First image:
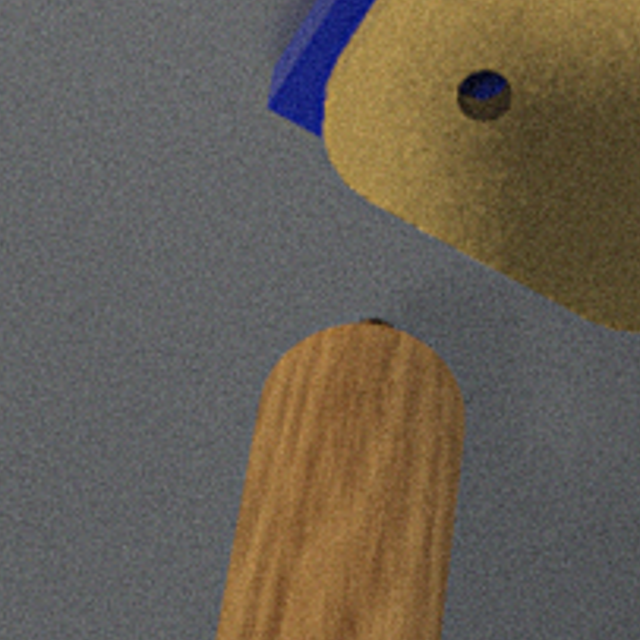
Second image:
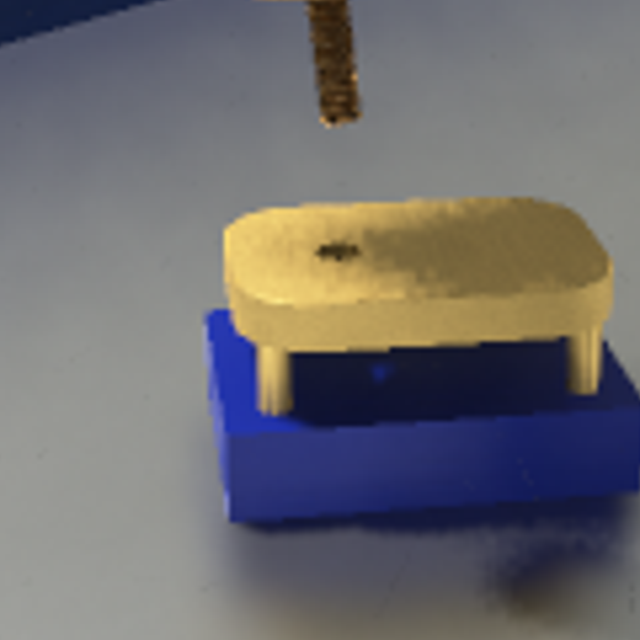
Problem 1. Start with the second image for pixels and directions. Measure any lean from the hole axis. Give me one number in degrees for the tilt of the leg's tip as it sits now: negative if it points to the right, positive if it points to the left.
-6°
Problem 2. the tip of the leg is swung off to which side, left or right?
right
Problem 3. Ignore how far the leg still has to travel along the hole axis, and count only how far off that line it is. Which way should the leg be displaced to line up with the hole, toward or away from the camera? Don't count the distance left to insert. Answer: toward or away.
away
